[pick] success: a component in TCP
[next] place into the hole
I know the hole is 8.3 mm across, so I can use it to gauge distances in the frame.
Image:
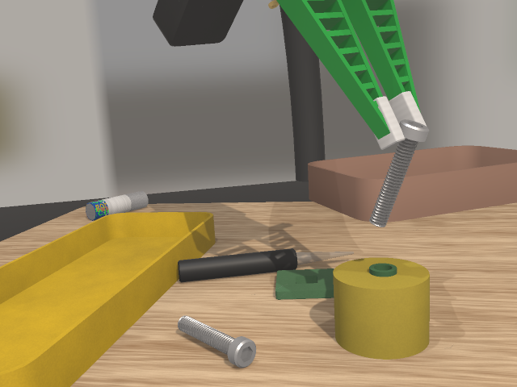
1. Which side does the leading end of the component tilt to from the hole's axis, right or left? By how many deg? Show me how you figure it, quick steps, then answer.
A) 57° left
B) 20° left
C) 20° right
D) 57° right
Leading end at (377,223)
30 mm back along its center line: (400,162)
If it were straight, that would be at (376,157)
The difference has a component of 24.1 px right
At about 2.37 px/mm, that's 24.1 / 2.37 = 10.2 mm
Its rear end leans asin(10.2 / 30) = 20° that way, so its leading end points left
So: B
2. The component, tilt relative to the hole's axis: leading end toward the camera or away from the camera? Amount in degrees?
Away, 9°
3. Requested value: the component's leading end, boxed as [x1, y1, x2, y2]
[369, 219, 385, 227]
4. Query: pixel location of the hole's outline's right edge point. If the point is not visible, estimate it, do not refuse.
(392,267)
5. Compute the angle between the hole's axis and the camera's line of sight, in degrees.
71°
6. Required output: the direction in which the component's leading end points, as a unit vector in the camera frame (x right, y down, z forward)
[-0.24, 0.89, 0.39]
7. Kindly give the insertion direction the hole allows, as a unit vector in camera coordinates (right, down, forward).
[0.06, 0.98, 0.19]
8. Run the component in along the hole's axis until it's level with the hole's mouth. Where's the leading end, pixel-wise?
(378,267)
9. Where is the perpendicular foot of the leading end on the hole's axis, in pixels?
(382,223)
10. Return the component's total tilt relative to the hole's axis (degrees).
22°
